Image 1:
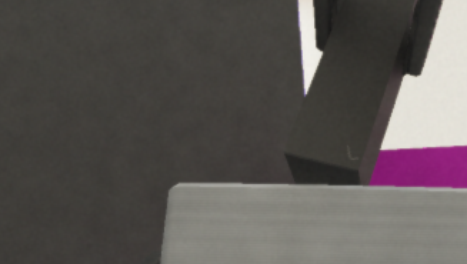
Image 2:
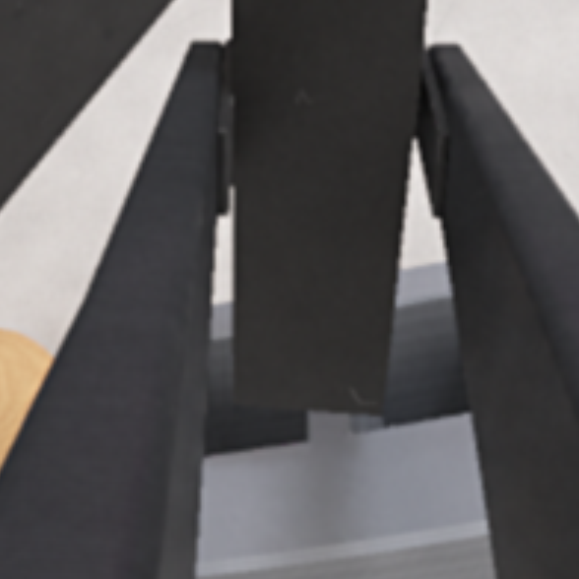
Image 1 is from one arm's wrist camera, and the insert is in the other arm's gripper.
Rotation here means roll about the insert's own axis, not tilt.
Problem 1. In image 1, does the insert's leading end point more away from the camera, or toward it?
Toward

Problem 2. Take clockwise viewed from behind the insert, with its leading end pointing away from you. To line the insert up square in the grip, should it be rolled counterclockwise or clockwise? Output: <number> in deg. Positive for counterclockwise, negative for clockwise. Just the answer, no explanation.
5
